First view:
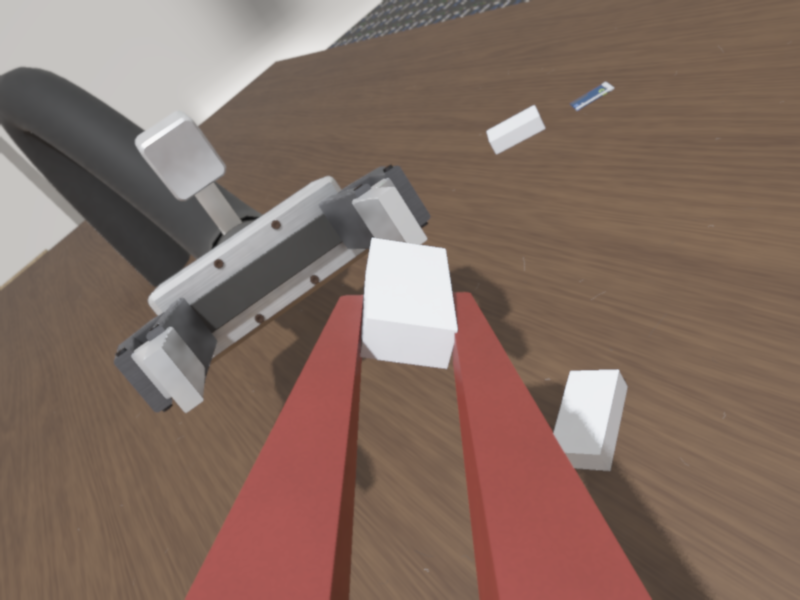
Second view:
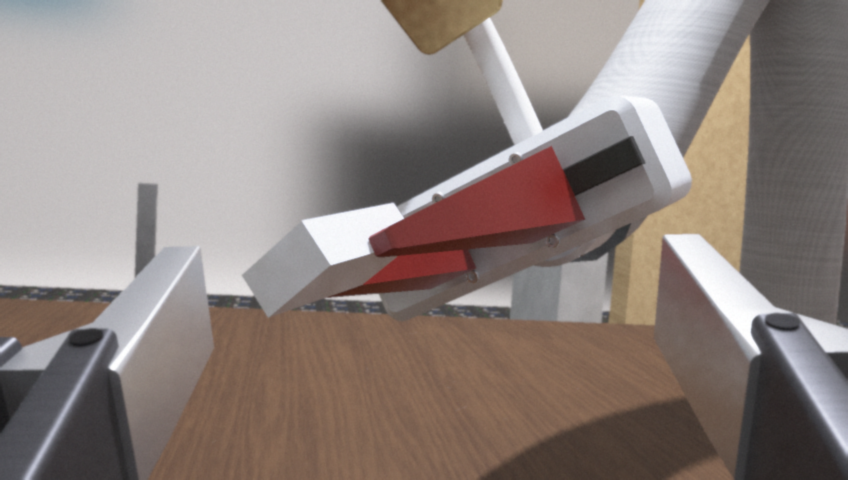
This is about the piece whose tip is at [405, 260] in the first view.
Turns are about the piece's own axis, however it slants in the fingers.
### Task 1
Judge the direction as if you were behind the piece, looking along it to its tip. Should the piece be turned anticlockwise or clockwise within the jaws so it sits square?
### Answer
anticlockwise
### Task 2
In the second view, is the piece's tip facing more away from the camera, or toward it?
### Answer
toward
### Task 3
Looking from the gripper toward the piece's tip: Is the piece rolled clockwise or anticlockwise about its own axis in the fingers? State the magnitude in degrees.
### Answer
clockwise, 12°
